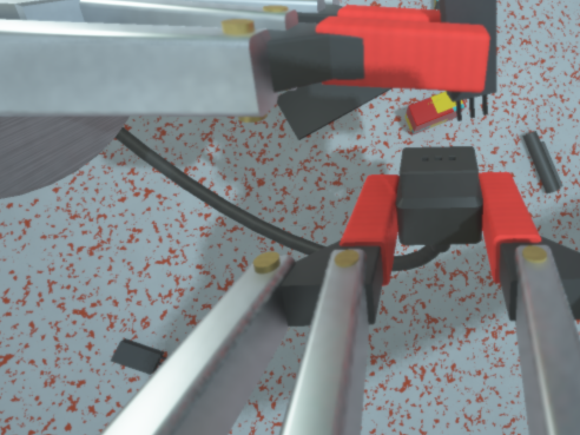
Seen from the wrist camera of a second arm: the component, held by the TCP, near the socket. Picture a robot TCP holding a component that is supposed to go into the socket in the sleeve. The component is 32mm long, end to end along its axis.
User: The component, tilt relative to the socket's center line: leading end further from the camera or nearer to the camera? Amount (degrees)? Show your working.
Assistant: Leading end at (472, 117)
20 mm back along its center line: (469, 42)
If it were straight, that would be at (474, 39)
The difference has a component of 2.5 px nearer to the camera
At about 1.12 px/mm, that's 2.5 / 1.12 = 2.2 mm
Its back end leans asin(2.2 / 20) = 6° that way, so its leading end points further from the camera
So: 6° further

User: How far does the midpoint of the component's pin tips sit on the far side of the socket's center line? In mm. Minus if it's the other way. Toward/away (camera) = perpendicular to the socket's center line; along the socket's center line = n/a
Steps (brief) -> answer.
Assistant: Leading end at (472, 117), socket at (438, 158)
Gap along the axis ≈ 9.6 mm
Pushed straight in, it lands at (471, 149)
Its miss has a component of 9.1 px further from the camera
Scale that way ≈ 2.01 px/mm
Offset = 9.1 / 2.01 = 4.5 mm
So: 4.5

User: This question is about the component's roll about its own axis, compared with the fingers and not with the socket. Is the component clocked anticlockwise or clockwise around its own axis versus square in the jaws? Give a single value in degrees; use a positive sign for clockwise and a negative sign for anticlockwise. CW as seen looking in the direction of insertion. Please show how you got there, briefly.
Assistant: Across its leading end, its midline runs from (457, 120) to (487, 113)
Square in the fingers, that would run from (456, 118) to (488, 115)
So it's rolled about 15° anticlockwise
So: -15

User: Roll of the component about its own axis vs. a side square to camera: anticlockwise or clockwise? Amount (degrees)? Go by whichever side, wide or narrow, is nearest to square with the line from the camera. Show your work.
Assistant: Across its leading end, its midline runs from (457, 120) to (487, 113)
Square to the camera, that would run from (456, 117) to (488, 116)
So it's rolled about 20° anticlockwise
So: 20° anticlockwise

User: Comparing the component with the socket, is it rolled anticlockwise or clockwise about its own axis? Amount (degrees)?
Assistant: 16° anticlockwise

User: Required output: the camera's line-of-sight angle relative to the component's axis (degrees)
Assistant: 58
